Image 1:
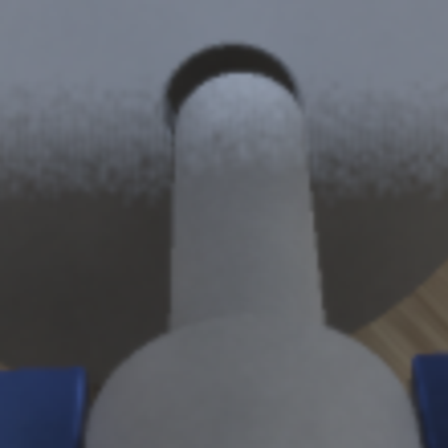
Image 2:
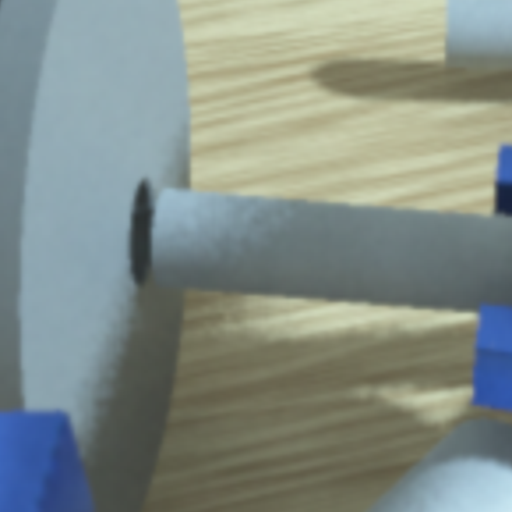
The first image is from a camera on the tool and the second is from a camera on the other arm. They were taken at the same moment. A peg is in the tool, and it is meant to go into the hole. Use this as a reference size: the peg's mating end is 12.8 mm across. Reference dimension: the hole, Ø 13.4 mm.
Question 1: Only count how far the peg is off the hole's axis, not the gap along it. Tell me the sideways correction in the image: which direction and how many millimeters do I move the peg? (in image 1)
Left, 0.8 mm
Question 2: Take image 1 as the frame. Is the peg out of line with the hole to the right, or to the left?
right
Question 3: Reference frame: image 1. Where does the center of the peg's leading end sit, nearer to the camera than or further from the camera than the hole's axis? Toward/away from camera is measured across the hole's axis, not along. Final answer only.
Further
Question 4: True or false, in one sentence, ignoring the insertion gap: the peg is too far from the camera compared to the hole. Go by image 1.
True, it is too far from the camera.
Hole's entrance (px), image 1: (230, 109)
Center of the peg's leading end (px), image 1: (239, 132)
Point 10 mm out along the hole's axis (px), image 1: (232, 160)
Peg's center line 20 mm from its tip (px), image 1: (243, 242)
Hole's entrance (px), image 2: (142, 232)
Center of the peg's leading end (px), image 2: (163, 238)
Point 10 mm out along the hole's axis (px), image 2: (218, 239)
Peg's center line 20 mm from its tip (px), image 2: (313, 250)
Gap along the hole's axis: 2.4 mm
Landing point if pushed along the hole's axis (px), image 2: (145, 236)
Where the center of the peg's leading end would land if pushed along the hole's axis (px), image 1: (239, 120)
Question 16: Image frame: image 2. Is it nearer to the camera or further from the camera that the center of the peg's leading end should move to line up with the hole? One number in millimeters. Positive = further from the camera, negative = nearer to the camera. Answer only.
-1.4
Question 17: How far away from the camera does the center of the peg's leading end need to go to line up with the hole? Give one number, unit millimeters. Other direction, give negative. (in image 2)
-1.4
